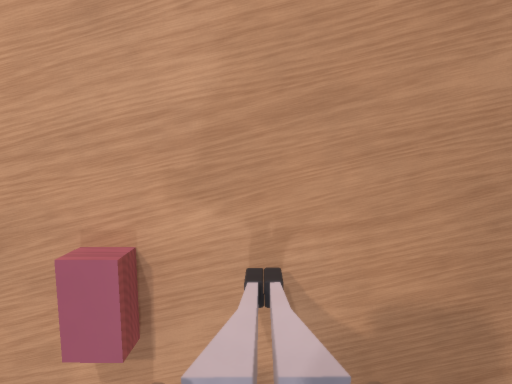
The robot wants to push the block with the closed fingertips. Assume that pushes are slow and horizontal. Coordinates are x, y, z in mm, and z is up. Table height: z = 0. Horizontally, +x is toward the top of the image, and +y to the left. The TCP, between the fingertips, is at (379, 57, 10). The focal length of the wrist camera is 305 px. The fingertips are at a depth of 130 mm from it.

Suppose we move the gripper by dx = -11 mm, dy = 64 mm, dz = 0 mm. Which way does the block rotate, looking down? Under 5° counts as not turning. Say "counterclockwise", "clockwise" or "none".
none

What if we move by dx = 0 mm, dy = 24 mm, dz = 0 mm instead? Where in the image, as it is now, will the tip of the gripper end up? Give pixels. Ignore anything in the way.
(206, 279)

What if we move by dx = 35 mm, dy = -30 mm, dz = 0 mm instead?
(336, 198)
